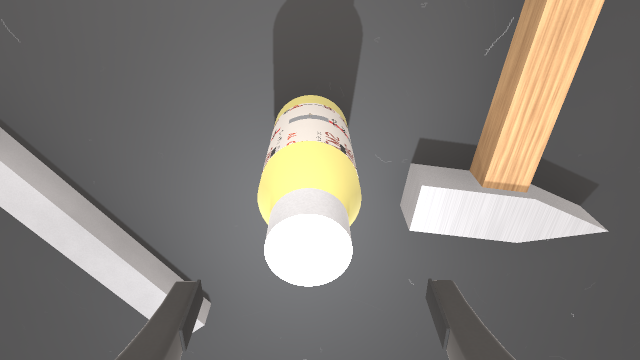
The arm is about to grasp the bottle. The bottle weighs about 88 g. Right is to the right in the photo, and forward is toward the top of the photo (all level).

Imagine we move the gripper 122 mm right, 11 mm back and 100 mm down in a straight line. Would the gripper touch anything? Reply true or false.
true
